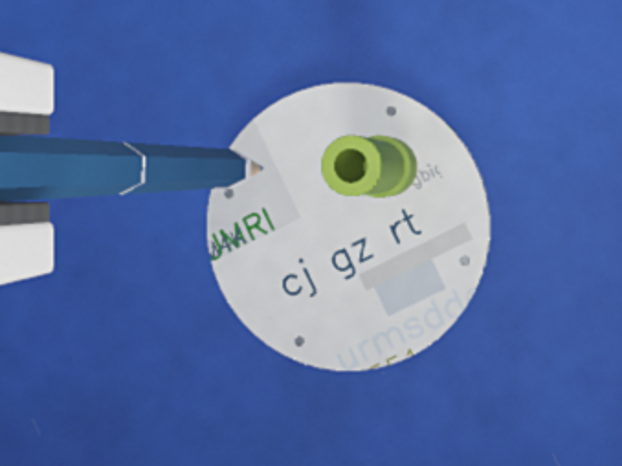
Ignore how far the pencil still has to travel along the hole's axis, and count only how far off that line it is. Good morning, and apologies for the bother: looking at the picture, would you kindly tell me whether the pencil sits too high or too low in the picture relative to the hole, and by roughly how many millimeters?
Too low, by 1.1 mm

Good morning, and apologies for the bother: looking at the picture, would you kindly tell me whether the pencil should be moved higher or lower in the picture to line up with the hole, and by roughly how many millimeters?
Higher, by 1.1 mm
